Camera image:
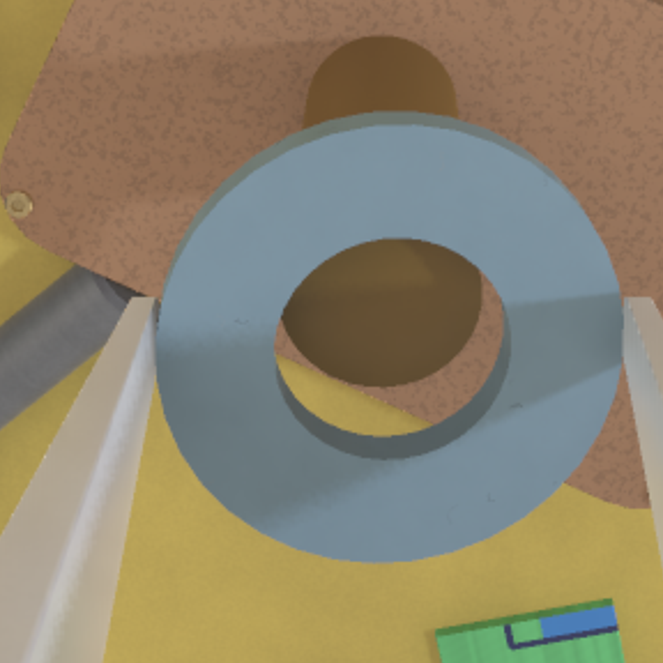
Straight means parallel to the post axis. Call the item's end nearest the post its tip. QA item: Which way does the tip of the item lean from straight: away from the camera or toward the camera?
The tip leans 2.3° away from the camera.

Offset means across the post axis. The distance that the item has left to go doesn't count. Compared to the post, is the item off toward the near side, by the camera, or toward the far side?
Toward the far side, 2.7 mm.

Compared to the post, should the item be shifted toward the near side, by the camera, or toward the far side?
Toward the near side, 2.7 mm.

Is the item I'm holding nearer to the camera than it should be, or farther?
It's farther than it should be.

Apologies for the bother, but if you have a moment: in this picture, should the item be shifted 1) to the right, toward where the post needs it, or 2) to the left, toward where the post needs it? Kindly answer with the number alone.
2

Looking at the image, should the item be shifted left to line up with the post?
Yes

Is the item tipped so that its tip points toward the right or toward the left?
Its tip points toward the left.

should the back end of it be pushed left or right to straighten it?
left
